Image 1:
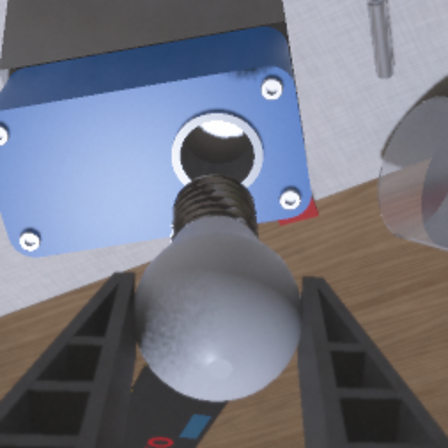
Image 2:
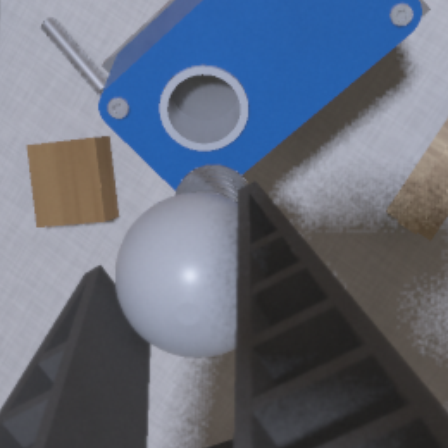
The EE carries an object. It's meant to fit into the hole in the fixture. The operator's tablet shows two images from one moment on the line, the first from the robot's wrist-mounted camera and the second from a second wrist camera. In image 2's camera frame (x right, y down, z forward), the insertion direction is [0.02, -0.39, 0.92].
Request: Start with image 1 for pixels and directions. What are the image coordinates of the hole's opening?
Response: [217, 156]
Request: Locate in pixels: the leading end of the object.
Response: [213, 209]
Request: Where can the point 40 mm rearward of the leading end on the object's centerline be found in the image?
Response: [218, 331]
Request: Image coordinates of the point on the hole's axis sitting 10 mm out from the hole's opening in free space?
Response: [216, 173]
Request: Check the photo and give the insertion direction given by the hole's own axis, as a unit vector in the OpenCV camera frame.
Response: [0.00, -0.45, 0.89]
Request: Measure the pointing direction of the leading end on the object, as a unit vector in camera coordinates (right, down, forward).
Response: [-0.03, -0.52, 0.85]
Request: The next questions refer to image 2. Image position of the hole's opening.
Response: [203, 109]
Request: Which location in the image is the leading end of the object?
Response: [215, 200]
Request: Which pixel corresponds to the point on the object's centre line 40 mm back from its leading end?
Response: [194, 286]
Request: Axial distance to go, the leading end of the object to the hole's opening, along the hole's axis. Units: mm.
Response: 42.4 mm
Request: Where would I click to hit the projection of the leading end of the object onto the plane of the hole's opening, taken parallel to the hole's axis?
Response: [217, 129]
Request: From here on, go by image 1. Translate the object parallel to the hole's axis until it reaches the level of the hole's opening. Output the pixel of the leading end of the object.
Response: [217, 132]
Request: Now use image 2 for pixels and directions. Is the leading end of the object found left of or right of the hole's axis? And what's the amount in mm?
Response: Right, 3.5 mm
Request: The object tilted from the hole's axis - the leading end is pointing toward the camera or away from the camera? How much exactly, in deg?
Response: Away, 3 degrees
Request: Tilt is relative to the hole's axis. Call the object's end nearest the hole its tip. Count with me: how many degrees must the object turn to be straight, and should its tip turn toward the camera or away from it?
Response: 3 degrees, toward the camera.
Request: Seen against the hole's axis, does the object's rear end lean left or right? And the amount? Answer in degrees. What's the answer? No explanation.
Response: Left, 5 degrees
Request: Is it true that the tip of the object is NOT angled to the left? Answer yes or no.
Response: yes
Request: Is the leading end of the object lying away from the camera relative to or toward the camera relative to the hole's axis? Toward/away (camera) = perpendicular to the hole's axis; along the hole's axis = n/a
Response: Away
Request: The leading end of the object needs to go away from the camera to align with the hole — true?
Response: No
